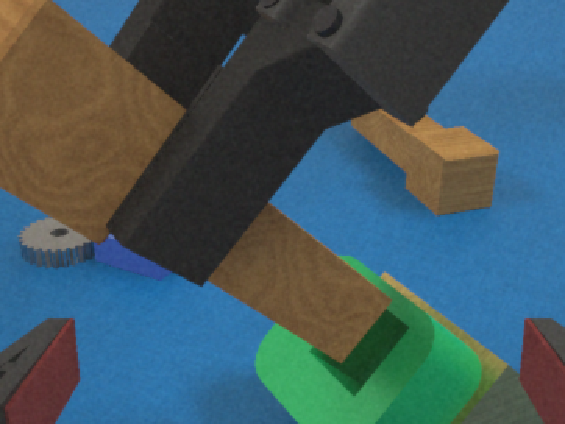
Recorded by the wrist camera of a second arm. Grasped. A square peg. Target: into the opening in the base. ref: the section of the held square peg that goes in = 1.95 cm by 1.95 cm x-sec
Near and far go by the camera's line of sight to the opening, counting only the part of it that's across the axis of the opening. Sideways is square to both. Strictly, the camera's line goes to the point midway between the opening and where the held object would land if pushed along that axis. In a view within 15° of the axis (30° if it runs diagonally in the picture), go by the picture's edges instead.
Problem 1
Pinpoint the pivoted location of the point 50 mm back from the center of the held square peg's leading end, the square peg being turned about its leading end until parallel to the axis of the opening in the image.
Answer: (209, 217)
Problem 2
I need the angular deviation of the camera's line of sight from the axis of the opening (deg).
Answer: 42°
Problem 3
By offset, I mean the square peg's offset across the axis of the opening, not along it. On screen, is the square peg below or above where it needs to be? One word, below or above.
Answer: above
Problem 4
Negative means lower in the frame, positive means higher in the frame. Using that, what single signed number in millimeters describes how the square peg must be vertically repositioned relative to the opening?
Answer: -4 mm
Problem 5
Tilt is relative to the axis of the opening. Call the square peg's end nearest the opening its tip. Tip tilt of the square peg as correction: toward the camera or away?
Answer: As correction, the tip should be tilted 3° toward the camera.
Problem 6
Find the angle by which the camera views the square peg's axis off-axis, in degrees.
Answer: 41°
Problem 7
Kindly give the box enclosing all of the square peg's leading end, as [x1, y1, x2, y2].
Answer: [306, 269, 389, 358]
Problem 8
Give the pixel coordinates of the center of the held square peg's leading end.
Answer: (346, 313)
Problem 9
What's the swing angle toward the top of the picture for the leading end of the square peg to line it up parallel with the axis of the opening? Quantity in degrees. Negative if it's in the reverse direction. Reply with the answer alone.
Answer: 0
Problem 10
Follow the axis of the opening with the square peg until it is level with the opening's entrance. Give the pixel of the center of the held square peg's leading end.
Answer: (371, 330)
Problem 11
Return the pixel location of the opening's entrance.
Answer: (357, 340)
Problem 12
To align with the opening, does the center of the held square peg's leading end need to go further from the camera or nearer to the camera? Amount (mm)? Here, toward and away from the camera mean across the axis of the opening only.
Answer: further, 2 mm
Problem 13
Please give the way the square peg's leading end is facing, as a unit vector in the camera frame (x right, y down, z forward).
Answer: [0.58, 0.40, 0.71]
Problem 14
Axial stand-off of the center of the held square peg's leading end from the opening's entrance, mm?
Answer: 11 mm
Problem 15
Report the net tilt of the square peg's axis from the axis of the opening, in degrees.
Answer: 3°
